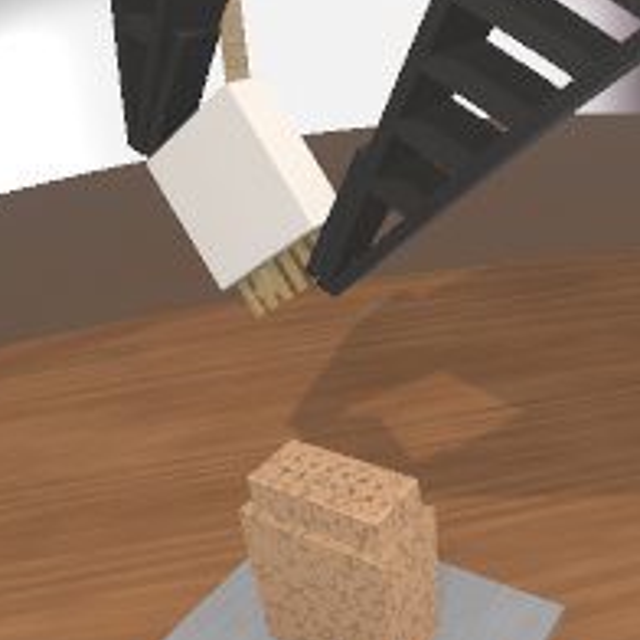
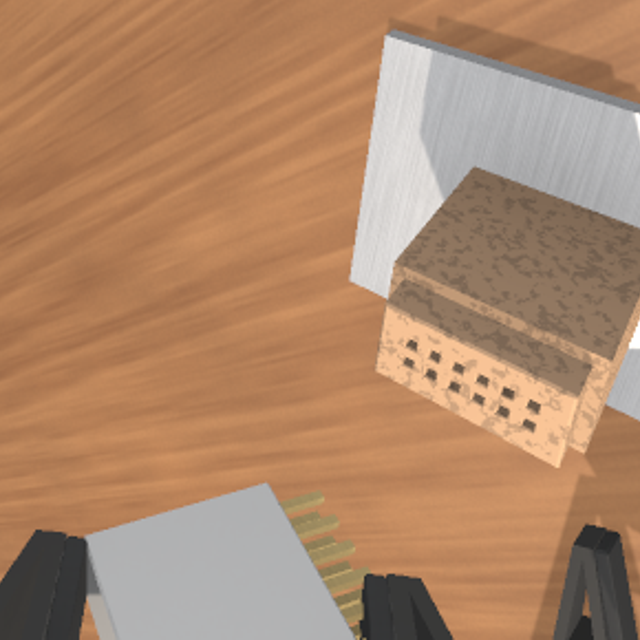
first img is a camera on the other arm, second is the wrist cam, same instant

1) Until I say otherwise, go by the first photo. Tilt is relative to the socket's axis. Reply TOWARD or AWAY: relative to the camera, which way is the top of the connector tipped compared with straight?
AWAY

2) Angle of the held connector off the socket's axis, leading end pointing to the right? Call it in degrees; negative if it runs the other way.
23

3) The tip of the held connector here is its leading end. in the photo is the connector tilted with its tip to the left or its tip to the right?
right

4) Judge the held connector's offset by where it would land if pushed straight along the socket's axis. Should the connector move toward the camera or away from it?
away

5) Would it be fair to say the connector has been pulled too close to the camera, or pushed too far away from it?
pulled

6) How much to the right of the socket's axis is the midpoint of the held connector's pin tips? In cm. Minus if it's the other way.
0.0
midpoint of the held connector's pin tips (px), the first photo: (303, 289)
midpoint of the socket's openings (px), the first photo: (330, 476)
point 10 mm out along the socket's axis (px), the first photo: (324, 428)
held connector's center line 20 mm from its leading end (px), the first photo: (235, 175)
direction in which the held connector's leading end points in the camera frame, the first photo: [0.50, 0.83, 0.26]
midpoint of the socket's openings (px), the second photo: (467, 383)
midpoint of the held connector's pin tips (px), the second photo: (358, 570)
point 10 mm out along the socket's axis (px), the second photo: (440, 428)
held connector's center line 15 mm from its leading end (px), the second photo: (242, 609)
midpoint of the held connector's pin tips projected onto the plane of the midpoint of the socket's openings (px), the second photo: (467, 388)
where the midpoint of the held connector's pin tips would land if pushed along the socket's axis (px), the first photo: (328, 479)

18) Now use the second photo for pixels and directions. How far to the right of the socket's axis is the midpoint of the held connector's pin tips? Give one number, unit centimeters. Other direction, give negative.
0.0
